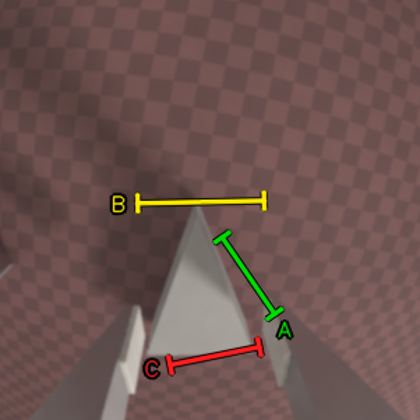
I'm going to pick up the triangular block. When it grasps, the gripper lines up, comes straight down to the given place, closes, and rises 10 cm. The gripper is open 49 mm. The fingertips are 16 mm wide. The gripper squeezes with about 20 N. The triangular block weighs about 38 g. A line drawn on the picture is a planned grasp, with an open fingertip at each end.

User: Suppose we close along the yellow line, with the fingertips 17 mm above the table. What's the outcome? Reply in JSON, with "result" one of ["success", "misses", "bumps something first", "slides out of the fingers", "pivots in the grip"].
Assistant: {"result": "success"}
